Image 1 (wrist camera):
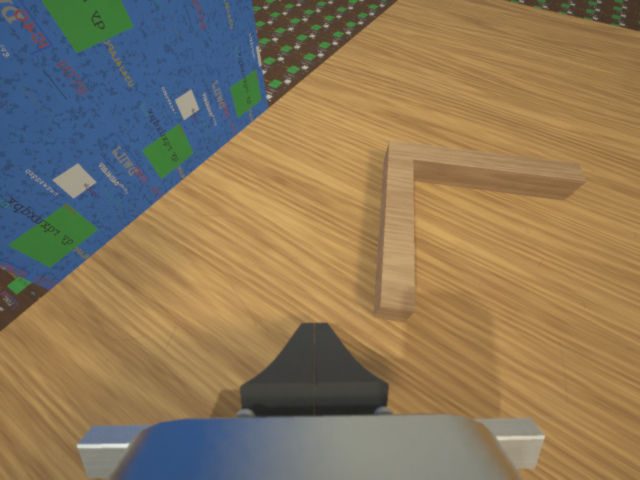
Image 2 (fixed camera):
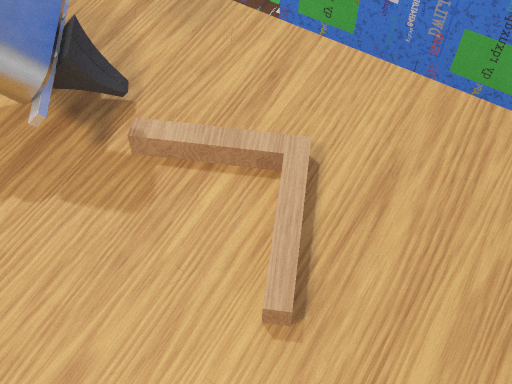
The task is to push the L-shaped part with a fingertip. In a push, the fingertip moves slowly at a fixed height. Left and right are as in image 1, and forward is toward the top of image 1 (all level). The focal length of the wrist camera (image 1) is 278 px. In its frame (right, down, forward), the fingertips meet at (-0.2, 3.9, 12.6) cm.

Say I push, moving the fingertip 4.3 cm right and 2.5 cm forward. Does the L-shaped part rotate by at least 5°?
Yes

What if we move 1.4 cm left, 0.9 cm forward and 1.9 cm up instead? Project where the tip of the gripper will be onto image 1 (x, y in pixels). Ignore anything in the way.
(280, 293)
